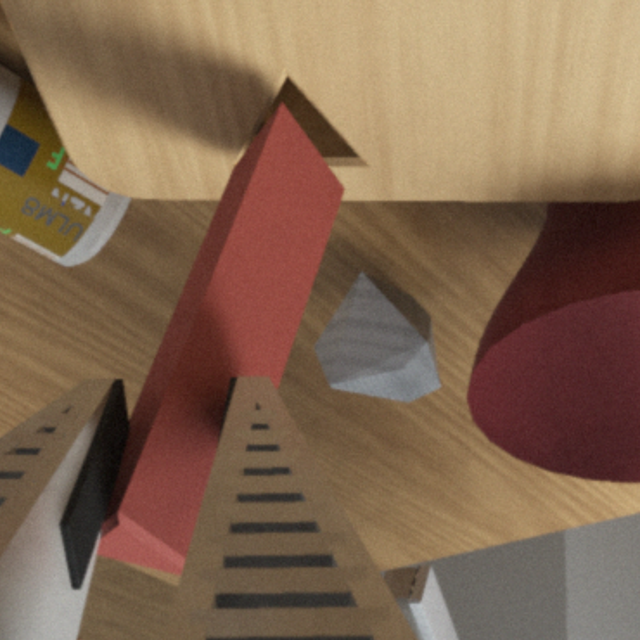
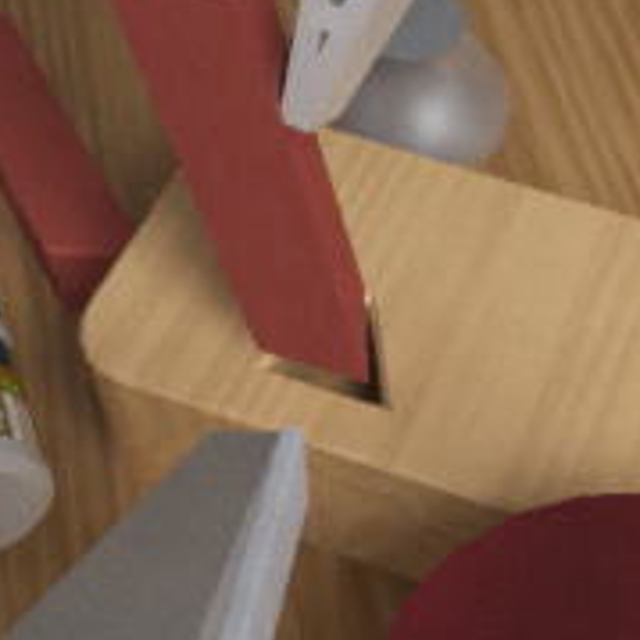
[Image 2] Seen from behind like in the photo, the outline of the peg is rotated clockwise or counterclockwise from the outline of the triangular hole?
clockwise
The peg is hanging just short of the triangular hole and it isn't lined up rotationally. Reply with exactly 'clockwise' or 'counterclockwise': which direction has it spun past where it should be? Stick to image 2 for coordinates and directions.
clockwise
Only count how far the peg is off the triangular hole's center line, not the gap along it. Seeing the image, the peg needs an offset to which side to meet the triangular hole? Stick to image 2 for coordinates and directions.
The right
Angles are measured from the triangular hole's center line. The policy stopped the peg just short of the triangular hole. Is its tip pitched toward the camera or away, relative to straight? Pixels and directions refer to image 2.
Its tip is pitched toward the camera.
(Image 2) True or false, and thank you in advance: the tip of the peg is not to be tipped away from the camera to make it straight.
False
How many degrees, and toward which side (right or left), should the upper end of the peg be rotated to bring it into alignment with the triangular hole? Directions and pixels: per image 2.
8° to the right
